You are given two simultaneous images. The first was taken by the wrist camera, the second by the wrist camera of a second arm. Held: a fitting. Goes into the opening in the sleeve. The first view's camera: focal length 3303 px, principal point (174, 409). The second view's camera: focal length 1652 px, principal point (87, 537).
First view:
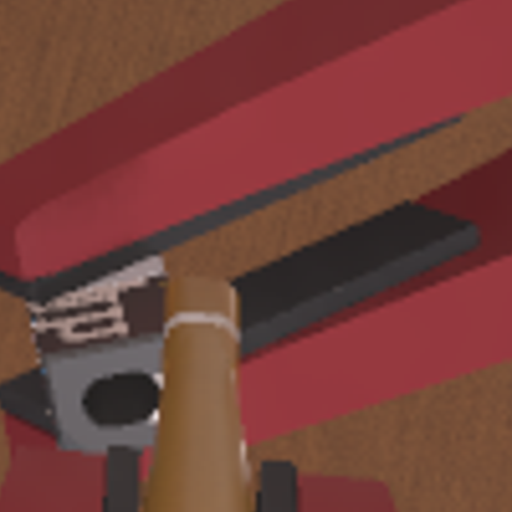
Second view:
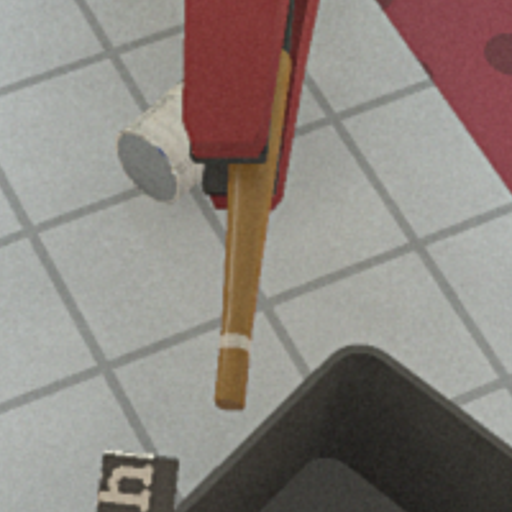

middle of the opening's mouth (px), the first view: (122, 399)
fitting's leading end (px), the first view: (201, 298)
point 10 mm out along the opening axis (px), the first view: (139, 463)
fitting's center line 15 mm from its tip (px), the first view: (199, 400)
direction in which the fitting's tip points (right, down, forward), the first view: [0.01, -0.43, 0.90]
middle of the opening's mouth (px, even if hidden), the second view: (139, 457)
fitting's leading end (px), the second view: (229, 405)
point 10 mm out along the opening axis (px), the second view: (149, 367)
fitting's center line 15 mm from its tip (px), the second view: (242, 272)
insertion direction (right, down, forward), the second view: [-0.11, 0.99, -0.05]
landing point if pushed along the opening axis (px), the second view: (223, 461)
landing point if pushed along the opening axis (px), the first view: (189, 263)

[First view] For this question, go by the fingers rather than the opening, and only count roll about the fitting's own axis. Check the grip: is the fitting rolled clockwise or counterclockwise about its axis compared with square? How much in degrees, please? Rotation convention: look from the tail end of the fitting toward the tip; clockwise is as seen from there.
0°

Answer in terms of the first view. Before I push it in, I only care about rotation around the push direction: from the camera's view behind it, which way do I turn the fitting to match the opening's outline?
Counterclockwise

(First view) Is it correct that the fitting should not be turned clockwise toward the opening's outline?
Yes

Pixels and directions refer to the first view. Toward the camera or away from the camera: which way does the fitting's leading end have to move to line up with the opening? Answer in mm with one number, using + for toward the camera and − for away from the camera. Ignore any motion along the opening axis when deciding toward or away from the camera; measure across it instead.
-8.0

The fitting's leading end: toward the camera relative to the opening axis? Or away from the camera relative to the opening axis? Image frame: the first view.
toward
